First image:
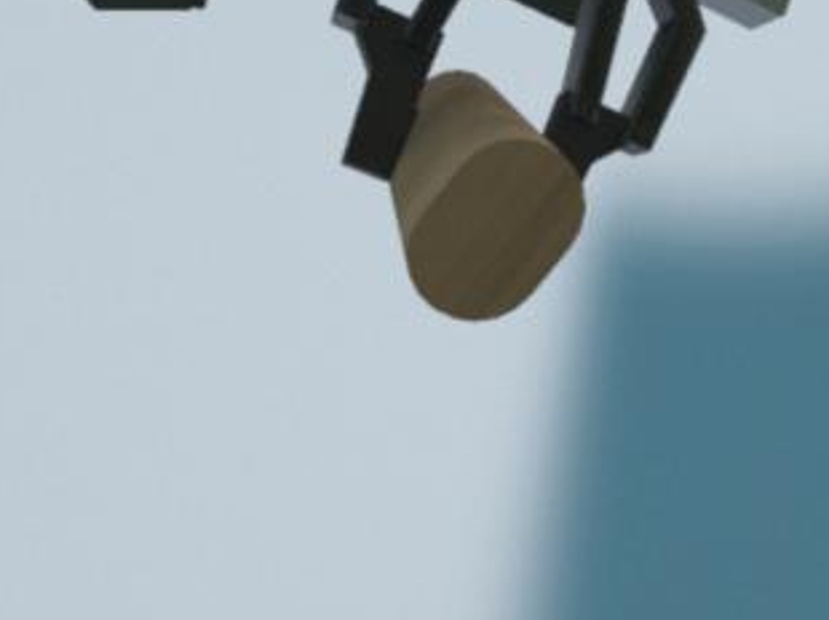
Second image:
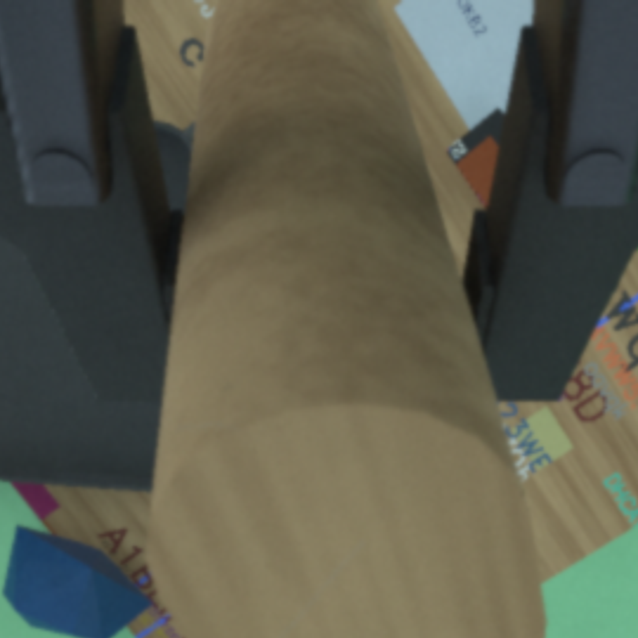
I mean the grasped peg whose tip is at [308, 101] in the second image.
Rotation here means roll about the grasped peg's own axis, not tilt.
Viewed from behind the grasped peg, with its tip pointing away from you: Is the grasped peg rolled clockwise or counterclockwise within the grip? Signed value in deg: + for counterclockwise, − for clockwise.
15
